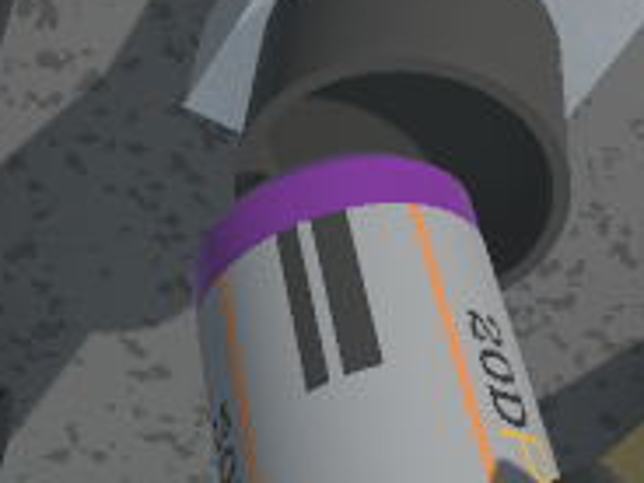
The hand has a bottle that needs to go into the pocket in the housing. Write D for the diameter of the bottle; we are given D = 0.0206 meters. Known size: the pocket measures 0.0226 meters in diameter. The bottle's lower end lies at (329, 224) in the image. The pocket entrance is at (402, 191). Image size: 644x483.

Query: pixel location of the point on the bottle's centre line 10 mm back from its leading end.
(359, 355)
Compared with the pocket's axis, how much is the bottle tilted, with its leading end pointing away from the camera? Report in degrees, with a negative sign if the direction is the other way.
-10.3
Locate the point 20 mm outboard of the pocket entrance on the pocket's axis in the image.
(385, 434)
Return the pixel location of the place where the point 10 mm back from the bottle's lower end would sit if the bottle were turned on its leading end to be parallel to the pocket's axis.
(314, 341)
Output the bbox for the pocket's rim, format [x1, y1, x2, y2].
[252, 71, 552, 301]
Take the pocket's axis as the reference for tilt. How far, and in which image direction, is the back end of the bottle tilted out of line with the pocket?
17.9° to the right
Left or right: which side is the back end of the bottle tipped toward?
Right
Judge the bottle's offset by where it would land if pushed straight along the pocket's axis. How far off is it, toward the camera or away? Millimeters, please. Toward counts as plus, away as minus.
-0.8 mm
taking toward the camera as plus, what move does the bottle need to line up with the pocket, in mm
+0.8 mm
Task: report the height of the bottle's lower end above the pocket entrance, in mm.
3.1 mm
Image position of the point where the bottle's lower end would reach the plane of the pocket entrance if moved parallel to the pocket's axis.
(333, 193)
